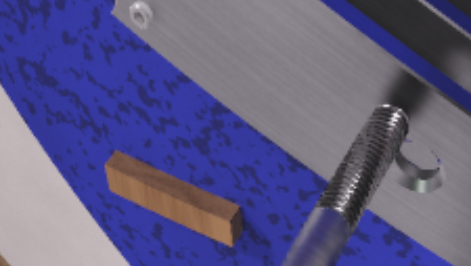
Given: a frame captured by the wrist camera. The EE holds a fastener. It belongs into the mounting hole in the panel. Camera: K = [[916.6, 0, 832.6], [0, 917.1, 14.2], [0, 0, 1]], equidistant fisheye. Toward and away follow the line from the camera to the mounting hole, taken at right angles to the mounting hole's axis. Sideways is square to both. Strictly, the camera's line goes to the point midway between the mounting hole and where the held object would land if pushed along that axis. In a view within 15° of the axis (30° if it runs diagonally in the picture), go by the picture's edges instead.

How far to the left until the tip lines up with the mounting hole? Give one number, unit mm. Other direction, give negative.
-6.0
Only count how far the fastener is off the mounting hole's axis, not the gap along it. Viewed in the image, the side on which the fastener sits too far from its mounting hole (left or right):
Left
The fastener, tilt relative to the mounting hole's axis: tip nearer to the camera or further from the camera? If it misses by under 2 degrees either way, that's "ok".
ok
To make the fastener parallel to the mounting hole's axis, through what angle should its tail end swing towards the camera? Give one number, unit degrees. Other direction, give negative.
0
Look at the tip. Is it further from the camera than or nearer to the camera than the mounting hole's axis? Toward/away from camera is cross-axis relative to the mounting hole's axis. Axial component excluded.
Nearer
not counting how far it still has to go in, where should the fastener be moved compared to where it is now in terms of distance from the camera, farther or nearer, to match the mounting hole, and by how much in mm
farther, 7.6 mm
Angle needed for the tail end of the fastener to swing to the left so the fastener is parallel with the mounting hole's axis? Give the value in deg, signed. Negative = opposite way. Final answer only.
0
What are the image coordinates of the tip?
[391, 120]
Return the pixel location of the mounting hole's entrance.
[413, 166]
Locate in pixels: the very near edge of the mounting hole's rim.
[421, 152]
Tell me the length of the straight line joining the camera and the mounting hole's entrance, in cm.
13.8 cm
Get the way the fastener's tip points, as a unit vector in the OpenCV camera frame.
[0.00, -0.51, 0.86]
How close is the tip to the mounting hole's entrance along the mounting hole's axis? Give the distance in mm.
1.5 mm
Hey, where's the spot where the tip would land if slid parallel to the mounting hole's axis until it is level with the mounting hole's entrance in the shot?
[395, 113]
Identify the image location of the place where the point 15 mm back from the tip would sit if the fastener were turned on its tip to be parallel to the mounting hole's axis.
[349, 191]
